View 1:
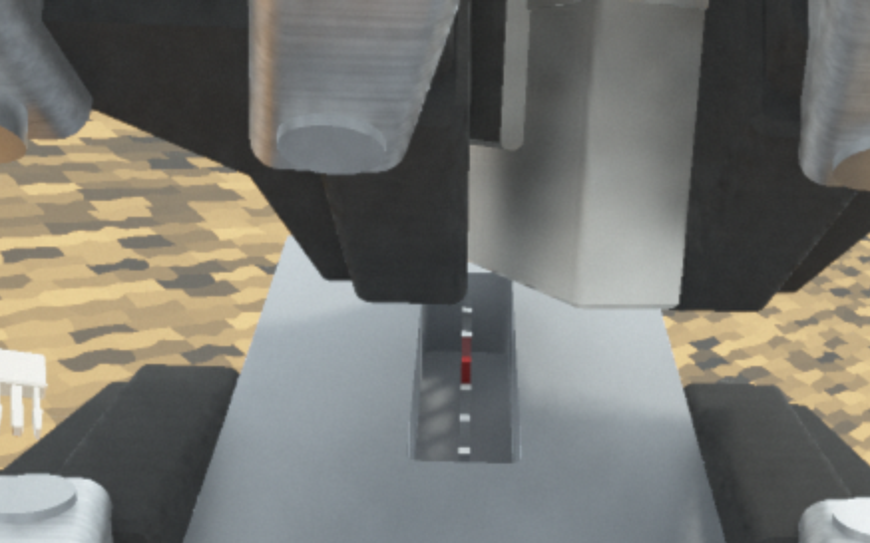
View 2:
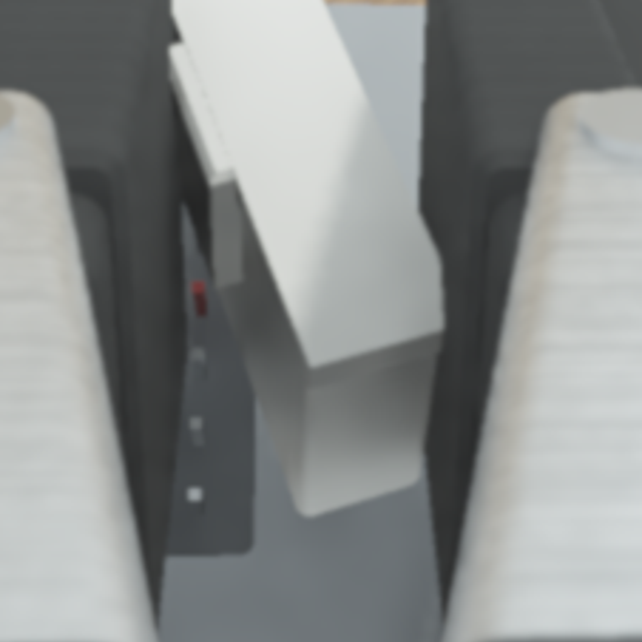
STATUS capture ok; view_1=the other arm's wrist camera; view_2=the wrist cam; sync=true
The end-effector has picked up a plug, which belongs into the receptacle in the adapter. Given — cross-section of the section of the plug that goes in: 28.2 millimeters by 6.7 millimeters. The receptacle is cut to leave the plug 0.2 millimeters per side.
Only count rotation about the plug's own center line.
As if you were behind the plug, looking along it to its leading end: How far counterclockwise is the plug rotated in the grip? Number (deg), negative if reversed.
18
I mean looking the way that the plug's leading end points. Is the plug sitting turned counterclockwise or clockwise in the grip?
counterclockwise
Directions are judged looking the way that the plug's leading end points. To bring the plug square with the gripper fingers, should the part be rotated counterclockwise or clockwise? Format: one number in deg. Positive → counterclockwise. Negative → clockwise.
-18
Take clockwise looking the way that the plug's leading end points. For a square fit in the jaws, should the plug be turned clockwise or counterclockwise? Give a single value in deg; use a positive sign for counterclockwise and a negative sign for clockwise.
-18
